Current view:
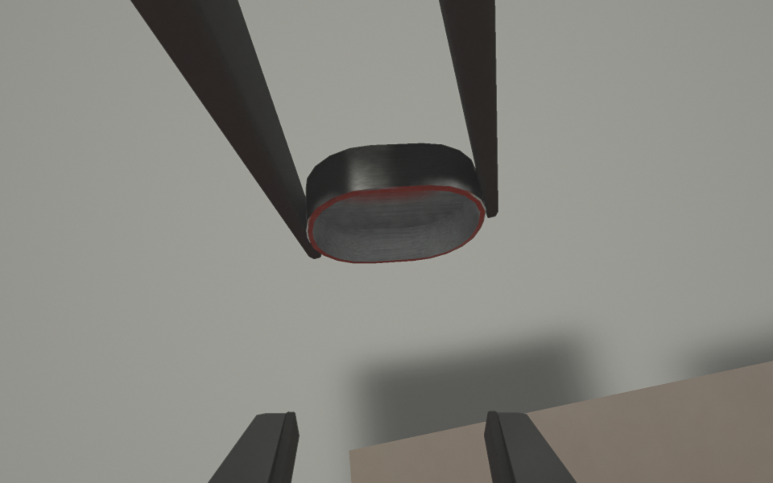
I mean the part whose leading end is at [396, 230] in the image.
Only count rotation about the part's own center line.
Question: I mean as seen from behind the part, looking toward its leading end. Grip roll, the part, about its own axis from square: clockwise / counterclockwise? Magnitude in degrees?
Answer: 18° counterclockwise

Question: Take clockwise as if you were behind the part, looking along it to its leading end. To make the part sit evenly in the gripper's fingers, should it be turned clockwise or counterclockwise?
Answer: clockwise
